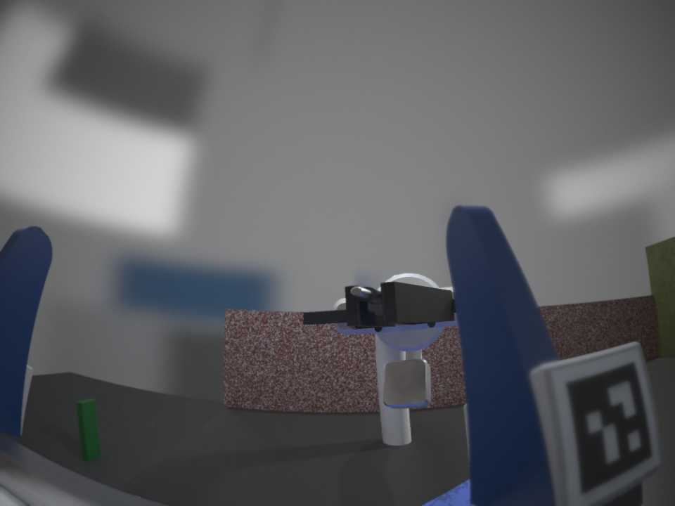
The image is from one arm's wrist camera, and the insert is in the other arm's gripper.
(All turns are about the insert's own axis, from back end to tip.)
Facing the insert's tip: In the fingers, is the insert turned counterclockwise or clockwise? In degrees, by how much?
6° clockwise

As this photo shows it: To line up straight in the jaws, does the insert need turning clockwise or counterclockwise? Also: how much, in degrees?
6° counterclockwise
